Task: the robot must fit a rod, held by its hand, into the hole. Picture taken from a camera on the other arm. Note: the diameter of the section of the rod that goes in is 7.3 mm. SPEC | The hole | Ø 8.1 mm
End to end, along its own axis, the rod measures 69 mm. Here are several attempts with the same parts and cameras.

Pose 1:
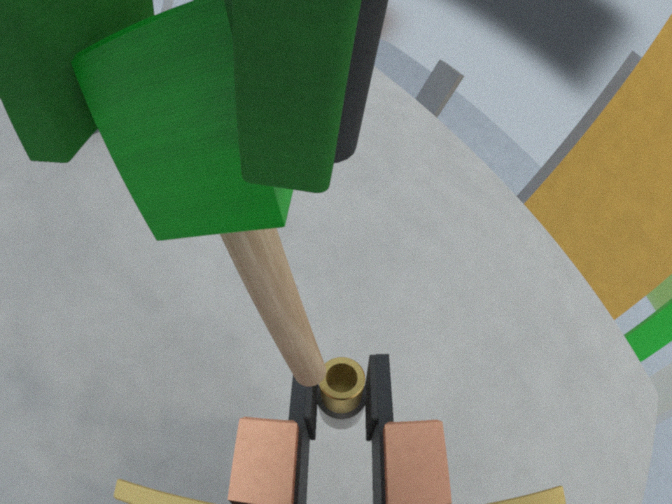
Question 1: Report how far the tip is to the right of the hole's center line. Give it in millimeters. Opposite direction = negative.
-7
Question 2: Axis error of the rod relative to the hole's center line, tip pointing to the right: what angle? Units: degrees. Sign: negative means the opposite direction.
7
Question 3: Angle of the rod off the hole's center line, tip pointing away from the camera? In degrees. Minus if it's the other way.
-6

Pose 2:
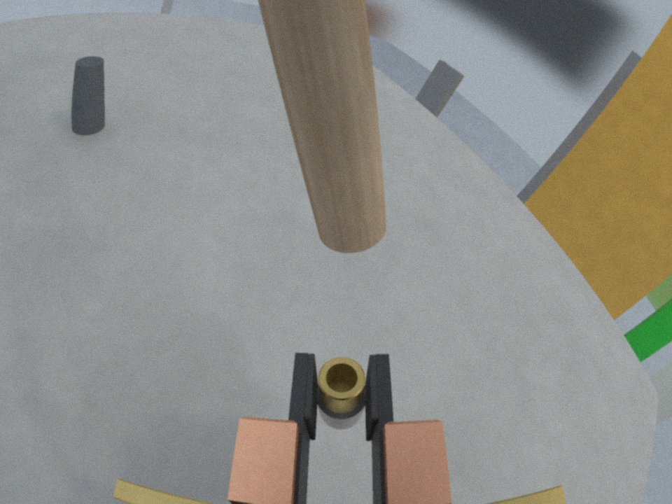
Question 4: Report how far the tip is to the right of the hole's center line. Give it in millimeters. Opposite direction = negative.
1
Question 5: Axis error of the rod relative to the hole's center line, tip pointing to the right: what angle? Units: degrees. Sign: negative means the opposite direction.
8
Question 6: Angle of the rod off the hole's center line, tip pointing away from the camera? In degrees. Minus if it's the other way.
0

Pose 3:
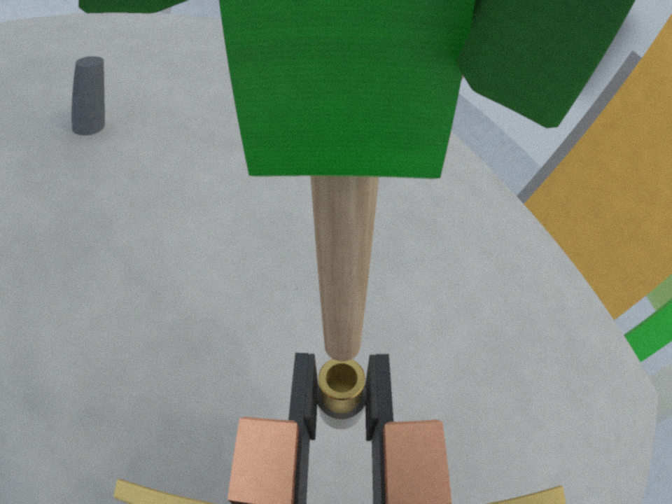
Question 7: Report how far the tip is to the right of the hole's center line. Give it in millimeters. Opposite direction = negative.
0
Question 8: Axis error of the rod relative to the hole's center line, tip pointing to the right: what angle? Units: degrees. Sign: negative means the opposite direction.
0
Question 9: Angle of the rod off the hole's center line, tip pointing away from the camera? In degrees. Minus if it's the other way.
0

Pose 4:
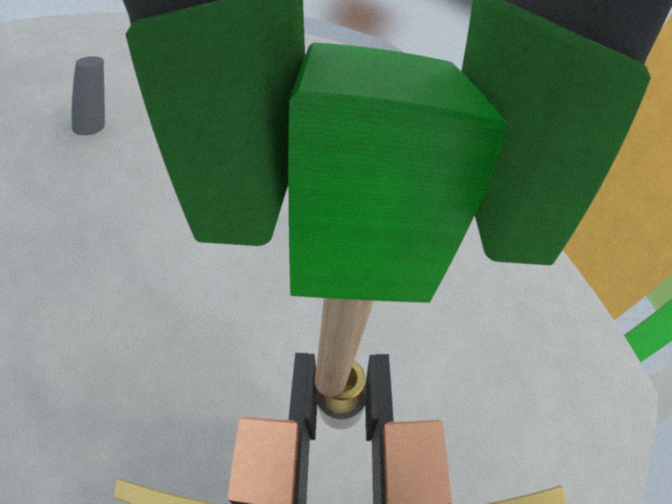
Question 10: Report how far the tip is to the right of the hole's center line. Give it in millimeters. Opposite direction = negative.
-3
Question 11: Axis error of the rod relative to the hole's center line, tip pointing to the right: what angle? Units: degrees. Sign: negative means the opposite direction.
-6
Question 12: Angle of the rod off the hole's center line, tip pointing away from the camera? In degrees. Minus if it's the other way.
-1

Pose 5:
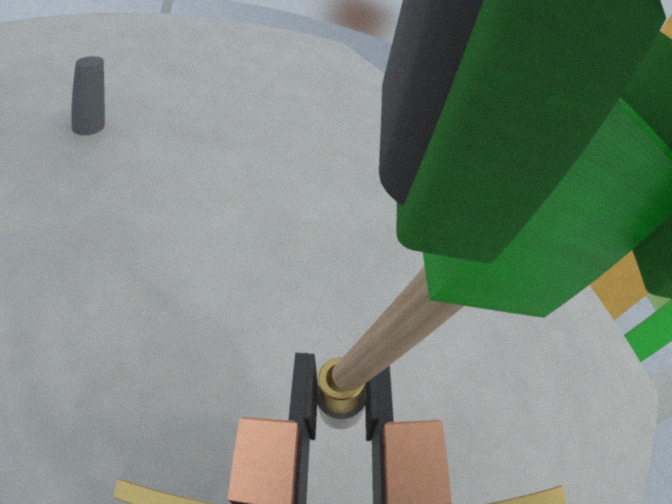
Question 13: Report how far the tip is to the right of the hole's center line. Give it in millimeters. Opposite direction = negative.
1
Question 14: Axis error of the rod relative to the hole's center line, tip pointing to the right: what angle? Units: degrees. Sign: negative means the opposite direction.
-17
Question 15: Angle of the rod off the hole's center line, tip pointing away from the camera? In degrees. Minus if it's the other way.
2

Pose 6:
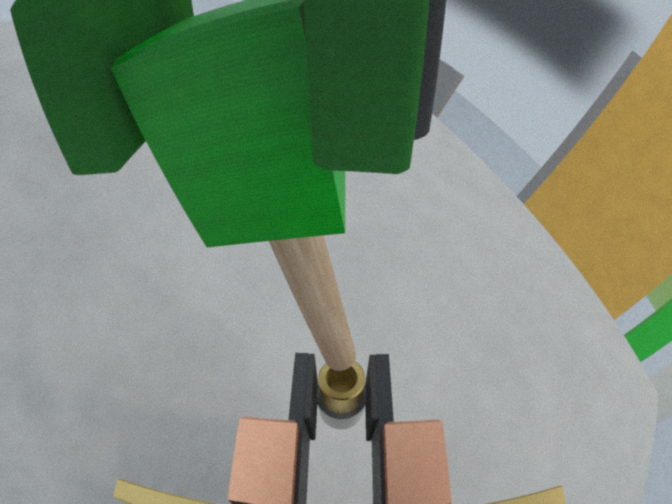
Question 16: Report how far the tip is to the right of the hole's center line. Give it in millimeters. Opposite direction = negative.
0
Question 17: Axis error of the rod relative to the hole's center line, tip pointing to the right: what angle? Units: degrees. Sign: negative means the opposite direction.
9
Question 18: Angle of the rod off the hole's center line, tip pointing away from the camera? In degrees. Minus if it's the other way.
0

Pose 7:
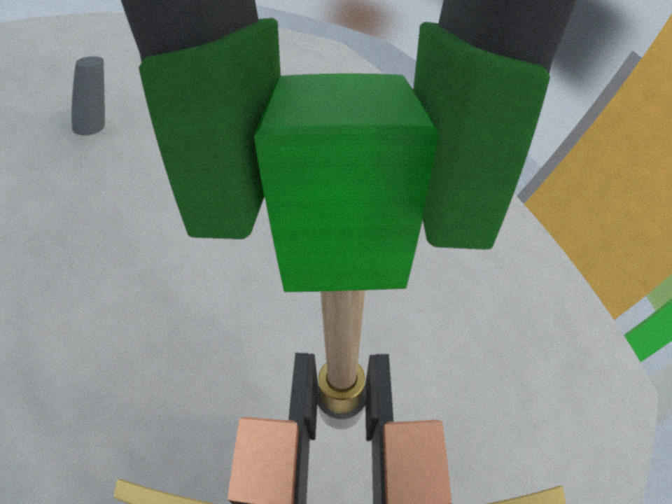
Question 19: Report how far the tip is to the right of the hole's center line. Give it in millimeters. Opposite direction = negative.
0
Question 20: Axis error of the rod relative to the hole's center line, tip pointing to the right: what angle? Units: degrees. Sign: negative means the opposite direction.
0
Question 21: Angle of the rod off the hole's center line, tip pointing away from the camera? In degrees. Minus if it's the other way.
-2

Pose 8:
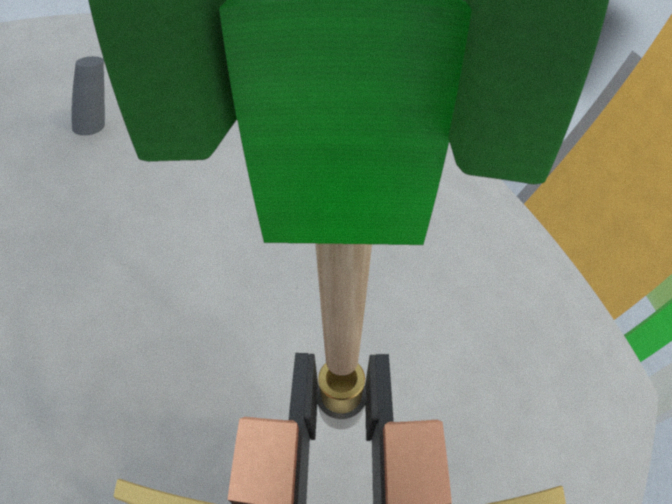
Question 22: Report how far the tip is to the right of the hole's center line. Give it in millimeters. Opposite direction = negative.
0
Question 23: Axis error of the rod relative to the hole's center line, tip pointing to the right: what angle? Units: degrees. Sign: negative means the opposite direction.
0
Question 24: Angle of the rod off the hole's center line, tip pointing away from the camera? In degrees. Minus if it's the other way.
0
